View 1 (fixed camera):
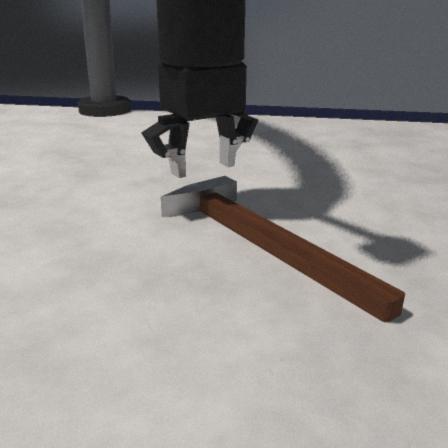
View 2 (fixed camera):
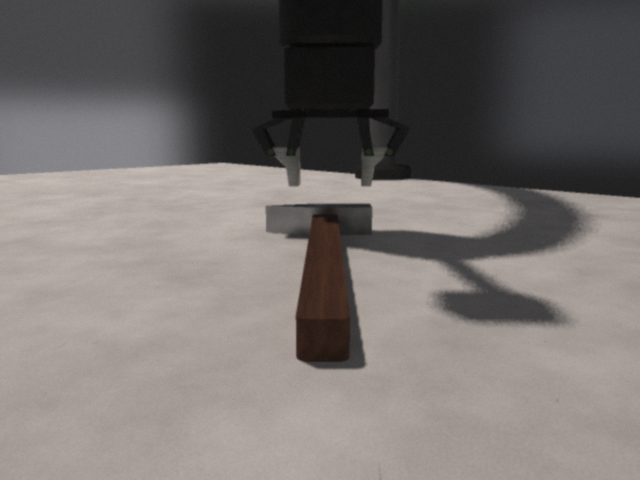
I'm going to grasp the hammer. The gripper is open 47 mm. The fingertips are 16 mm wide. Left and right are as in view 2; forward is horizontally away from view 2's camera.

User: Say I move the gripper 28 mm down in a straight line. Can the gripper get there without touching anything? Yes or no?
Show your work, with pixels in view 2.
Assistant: Path of the gripper's tip: [330, 185] to [330, 221]
Height above the table: 36 mm to 8 mm
After 16 mm, a finger hits the hammer at [298, 207].
Answer: No
